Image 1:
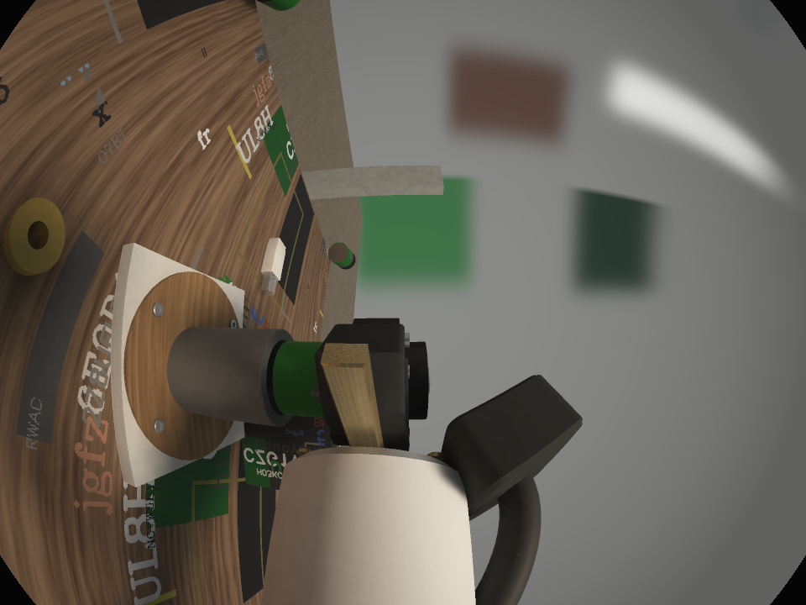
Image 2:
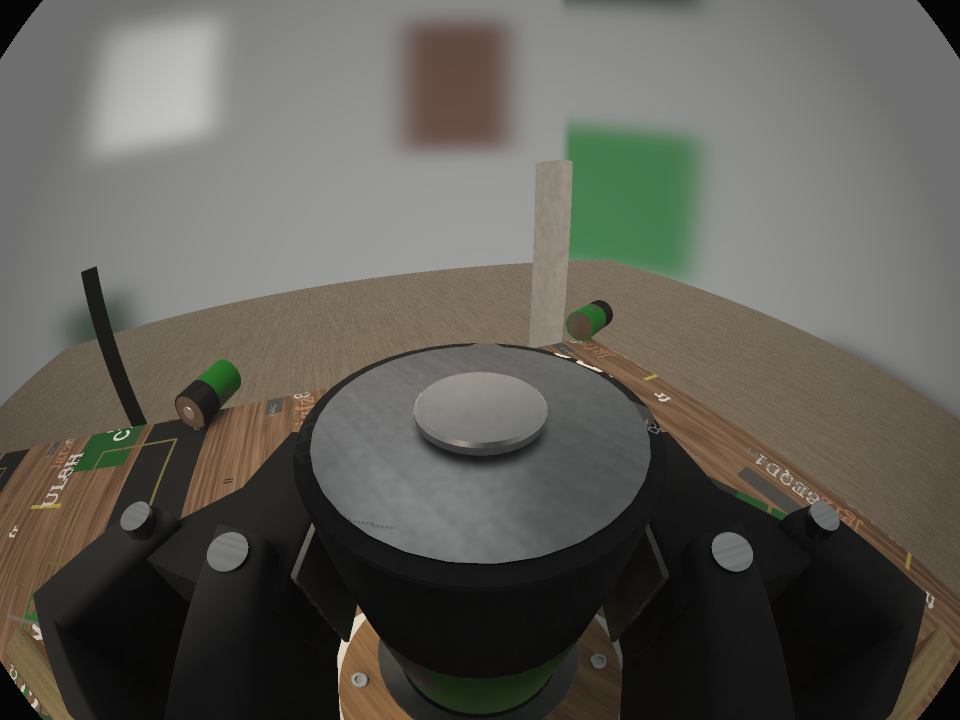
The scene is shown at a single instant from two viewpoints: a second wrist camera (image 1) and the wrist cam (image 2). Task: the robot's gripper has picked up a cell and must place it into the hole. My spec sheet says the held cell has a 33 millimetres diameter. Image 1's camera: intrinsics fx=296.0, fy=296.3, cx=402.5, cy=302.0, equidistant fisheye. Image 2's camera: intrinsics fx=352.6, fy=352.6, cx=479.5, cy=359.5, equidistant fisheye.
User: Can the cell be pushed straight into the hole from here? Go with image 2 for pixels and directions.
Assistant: Yes. It's lined up and straight, so guide it straight in.
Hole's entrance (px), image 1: (283, 377)
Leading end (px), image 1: (287, 377)
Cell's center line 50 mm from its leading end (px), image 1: (399, 380)
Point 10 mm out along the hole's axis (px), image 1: (303, 379)
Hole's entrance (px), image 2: (478, 647)
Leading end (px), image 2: (479, 643)
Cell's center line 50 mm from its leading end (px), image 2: (480, 498)
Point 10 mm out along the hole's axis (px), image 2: (478, 633)
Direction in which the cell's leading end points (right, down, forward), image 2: [0.00, 0.90, 0.44]
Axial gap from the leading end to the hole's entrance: 2 mm
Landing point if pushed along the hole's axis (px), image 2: (479, 646)
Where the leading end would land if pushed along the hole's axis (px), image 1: (283, 377)
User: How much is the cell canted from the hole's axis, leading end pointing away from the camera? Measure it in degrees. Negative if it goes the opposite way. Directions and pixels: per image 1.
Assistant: 0
